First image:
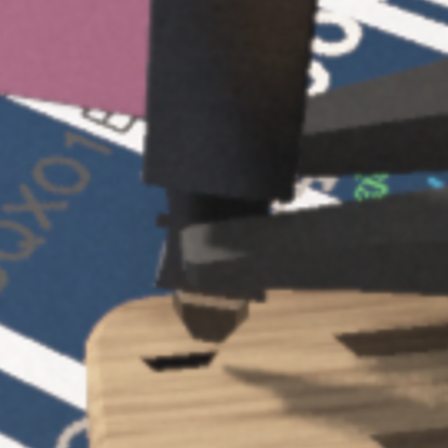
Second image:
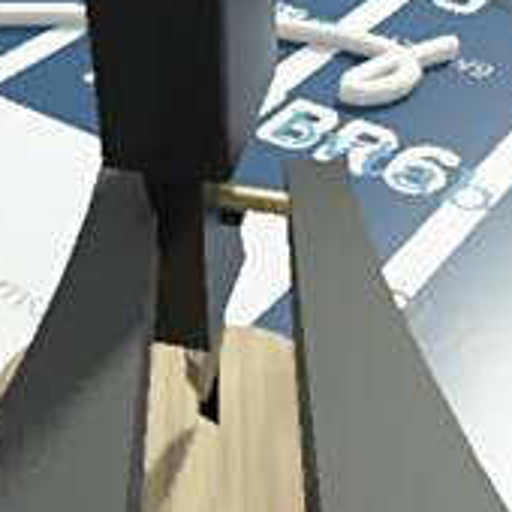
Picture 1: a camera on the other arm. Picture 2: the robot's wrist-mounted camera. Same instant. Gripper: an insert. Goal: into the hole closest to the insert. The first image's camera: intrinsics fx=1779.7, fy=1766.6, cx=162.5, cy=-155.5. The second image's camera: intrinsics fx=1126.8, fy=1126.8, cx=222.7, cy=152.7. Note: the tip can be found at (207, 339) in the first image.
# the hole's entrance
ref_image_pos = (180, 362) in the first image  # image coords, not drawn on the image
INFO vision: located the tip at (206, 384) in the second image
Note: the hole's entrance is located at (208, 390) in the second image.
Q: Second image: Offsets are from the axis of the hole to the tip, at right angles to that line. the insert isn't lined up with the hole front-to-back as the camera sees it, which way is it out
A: forward, toward the camera
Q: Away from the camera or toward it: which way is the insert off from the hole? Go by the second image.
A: toward
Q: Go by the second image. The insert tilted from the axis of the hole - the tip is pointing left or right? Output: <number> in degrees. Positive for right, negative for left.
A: 1
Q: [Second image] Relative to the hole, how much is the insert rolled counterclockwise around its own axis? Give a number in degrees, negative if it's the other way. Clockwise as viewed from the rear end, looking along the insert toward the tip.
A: -15
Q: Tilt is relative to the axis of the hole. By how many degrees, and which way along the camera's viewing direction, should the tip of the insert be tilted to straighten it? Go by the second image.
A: 2° toward the camera
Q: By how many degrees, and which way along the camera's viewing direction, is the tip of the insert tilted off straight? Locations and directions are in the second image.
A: 2° away from the camera
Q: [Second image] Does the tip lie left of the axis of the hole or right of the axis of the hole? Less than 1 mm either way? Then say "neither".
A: neither
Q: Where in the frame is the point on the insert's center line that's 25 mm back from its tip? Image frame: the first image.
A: (216, 233)
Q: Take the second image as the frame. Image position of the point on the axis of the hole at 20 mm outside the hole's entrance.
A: (205, 274)
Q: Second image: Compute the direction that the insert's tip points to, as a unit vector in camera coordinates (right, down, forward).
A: [0.02, 0.81, 0.58]
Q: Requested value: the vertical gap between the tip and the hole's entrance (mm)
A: 5
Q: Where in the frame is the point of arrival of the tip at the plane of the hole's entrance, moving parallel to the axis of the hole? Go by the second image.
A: (206, 413)
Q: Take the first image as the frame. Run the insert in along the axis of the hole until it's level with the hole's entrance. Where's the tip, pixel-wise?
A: (206, 360)
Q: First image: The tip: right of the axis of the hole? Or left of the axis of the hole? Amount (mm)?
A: 4 mm right
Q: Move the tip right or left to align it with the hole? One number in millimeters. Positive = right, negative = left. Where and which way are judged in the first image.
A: -4
